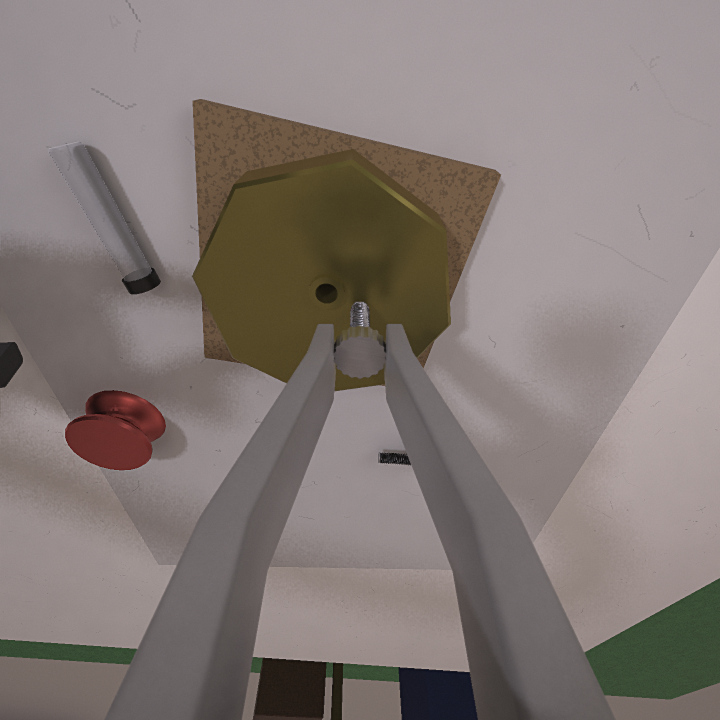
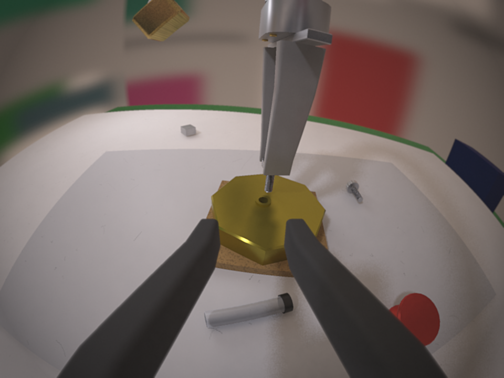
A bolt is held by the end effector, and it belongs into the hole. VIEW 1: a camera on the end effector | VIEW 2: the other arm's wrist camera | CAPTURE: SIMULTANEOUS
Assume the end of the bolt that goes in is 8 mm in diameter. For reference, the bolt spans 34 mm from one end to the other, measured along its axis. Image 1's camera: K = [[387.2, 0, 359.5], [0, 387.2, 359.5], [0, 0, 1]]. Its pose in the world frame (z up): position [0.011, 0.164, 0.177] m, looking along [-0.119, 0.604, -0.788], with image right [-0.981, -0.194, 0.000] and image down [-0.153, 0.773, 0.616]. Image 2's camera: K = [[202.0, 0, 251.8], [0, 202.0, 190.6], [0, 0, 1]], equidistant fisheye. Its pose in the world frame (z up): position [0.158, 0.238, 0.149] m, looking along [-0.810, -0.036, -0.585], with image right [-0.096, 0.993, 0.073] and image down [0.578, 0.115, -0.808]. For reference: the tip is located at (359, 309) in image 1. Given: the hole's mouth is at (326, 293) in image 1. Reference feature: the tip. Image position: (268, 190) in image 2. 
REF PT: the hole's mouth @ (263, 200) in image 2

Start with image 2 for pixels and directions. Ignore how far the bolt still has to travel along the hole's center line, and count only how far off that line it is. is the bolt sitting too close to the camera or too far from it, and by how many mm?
too far from the camera, 15.1 mm
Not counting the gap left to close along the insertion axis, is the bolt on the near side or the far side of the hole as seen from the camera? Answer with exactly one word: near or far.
far
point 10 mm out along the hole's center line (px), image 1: (324, 305)
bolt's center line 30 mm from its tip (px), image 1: (359, 351)
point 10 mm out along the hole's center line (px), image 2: (264, 191)
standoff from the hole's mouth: 1.1 mm
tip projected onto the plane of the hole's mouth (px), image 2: (268, 191)
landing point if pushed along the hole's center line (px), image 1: (359, 307)
